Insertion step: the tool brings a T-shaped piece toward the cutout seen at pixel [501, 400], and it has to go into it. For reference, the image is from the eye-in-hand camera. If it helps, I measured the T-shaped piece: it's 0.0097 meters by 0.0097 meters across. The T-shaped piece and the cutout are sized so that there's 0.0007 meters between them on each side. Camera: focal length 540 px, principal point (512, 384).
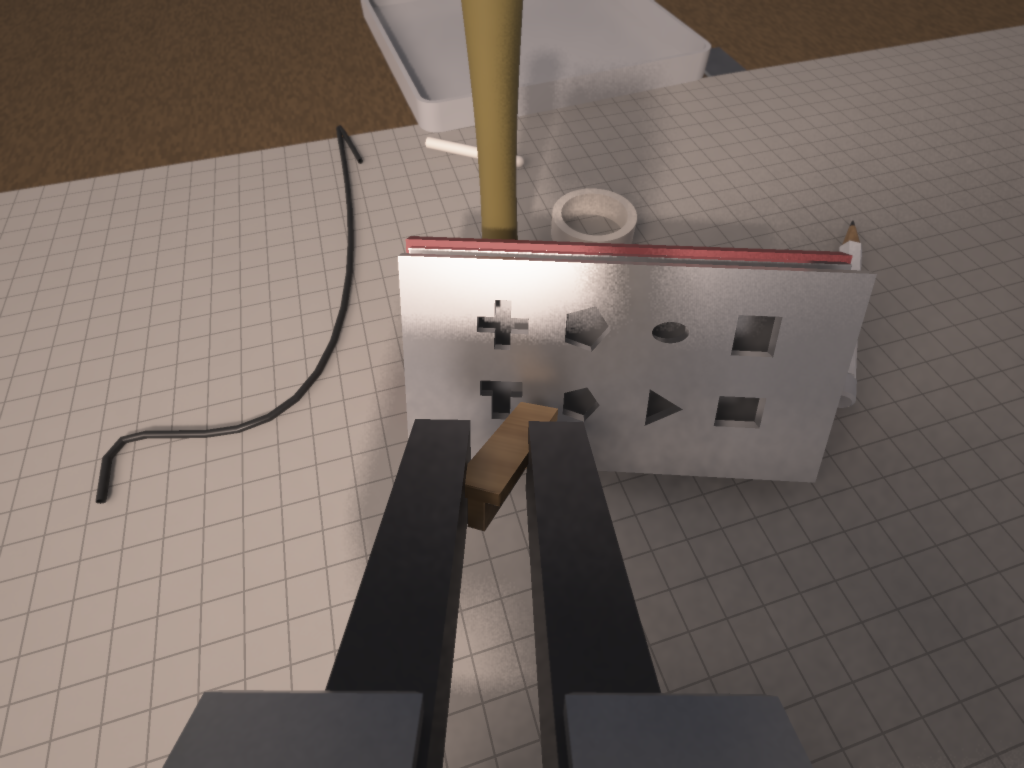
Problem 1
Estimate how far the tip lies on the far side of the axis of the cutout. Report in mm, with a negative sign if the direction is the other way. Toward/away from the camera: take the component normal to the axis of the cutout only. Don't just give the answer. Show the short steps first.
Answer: Tip at (538, 422), cutout at (501, 400)
Gap along the axis ≈ 7.9 mm
Pushed straight in, it lands at (539, 408)
Its miss has a component of 3.8 px to the far side
Scale that way ≈ 3.42 px/mm
Offset = 3.8 / 3.42 = 1.1 mm
Answer: 1.1
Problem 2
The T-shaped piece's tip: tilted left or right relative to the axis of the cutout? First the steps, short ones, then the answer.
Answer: Tip at (538, 422)
30 mm back along its center line: (493, 485)
If it were straight, that would be at (536, 491)
The difference has a component of 43.8 px left
At about 4.98 px/mm, that's 43.8 / 4.98 = 8.8 mm
Its tail end leans asin(8.8 / 30) = 17° that way, so its tip points right
Answer: right
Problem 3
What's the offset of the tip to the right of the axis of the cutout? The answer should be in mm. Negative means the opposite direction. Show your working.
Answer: Tip at (538, 422), cutout at (501, 400)
Gap along the axis ≈ 7.9 mm
Pushed straight in, it lands at (539, 408)
Its miss has a component of 38.6 px right
Scale that way ≈ 3.8 px/mm
Offset = 38.6 / 3.8 = 10.2 mm
Answer: 10.2
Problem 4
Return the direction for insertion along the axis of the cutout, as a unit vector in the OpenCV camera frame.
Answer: [0.06, -0.40, 0.92]
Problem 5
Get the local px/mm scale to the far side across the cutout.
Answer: 3.4
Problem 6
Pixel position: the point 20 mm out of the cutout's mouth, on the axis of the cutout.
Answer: (494, 437)
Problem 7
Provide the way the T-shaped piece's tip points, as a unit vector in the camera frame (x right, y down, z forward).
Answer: [0.35, -0.36, 0.86]
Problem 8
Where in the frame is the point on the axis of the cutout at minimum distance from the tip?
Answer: (498, 413)
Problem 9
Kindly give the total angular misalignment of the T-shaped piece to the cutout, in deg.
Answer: 17
